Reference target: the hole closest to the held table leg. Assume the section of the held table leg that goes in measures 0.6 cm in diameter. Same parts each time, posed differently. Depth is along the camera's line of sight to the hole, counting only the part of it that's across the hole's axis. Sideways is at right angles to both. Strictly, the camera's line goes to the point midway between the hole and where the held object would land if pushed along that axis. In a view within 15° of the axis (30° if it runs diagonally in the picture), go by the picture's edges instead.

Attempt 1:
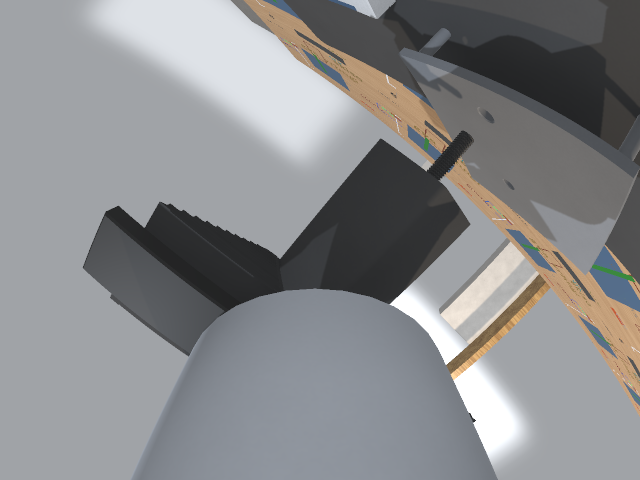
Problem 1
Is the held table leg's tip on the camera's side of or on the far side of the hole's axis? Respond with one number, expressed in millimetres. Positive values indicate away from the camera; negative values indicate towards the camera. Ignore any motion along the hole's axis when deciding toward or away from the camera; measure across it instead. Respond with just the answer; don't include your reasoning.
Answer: 0.0
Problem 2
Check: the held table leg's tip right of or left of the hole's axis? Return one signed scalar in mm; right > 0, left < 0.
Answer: 0.0
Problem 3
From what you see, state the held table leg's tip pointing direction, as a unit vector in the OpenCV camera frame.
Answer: [0.64, -0.72, -0.26]

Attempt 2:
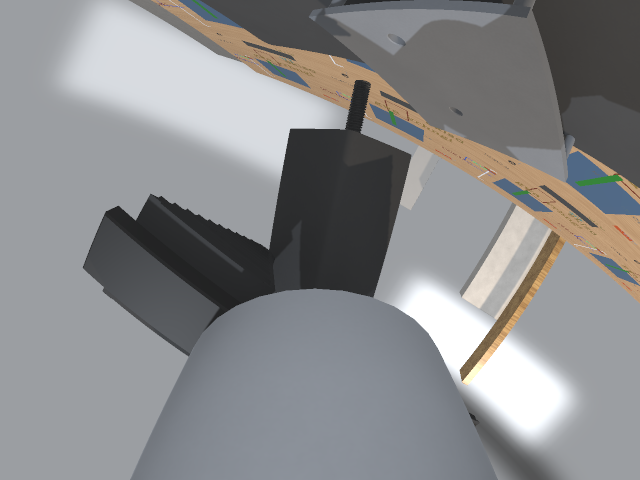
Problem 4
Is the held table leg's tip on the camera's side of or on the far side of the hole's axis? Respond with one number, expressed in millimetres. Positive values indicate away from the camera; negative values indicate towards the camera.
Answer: -0.3
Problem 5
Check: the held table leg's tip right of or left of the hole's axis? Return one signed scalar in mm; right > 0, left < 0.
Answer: -2.7
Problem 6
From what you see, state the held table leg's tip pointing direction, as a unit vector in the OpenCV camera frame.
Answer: [0.21, -0.96, -0.19]

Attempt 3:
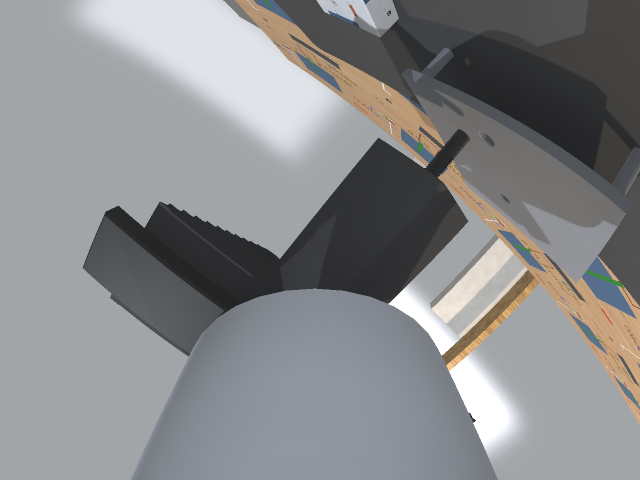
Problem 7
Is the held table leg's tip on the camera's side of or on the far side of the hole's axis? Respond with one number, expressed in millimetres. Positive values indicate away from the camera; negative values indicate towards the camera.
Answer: -3.3
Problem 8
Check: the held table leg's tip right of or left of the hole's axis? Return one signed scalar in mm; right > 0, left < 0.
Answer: -7.0
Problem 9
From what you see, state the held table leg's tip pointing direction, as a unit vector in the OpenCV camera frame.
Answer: [0.64, -0.74, -0.23]

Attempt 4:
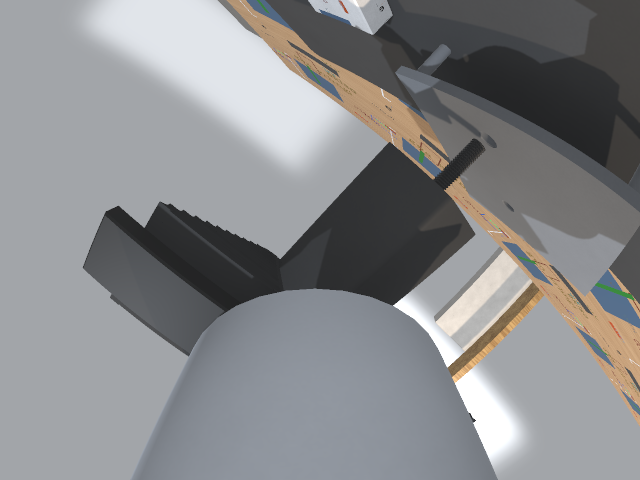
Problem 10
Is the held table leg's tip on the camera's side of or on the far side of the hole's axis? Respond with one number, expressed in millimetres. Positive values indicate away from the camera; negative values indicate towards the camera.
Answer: 1.5
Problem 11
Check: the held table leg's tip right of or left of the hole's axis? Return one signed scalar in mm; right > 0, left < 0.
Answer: -1.2
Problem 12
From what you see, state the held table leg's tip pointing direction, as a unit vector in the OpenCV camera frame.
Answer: [0.67, -0.68, -0.30]

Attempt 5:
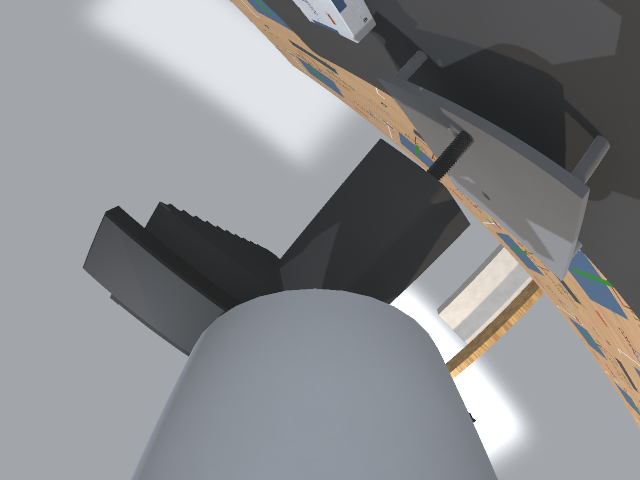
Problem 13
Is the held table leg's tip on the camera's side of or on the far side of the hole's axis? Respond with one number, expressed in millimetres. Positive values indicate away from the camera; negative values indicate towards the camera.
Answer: -10.5
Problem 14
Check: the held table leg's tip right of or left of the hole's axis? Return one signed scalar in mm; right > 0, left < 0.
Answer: 3.5
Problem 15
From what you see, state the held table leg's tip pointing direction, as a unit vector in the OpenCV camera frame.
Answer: [0.64, -0.72, -0.26]

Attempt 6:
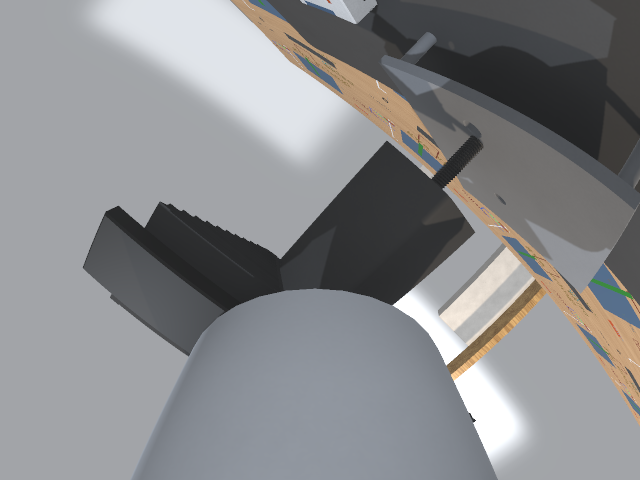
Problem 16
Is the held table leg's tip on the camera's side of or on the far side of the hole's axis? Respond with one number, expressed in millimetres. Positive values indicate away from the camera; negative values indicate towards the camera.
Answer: 4.6
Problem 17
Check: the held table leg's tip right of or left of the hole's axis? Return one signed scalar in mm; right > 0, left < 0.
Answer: 3.9
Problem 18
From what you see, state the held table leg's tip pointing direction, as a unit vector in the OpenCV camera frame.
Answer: [0.66, -0.68, -0.31]

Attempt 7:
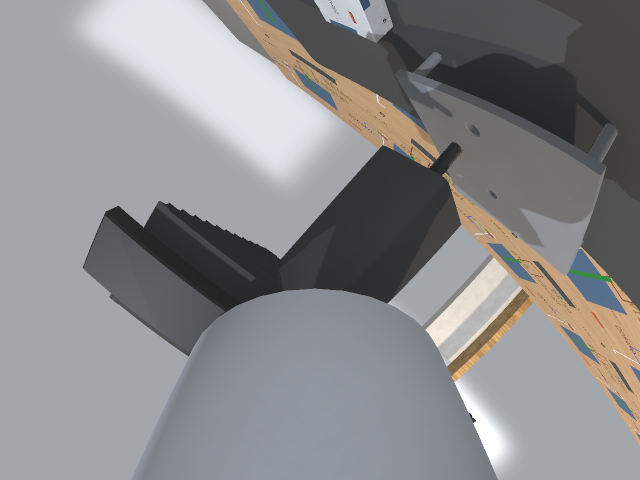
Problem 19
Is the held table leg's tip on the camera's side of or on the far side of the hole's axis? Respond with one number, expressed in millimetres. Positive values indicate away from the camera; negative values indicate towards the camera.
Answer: 1.8
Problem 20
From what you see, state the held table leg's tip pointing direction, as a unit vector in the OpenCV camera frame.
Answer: [0.68, -0.73, -0.04]
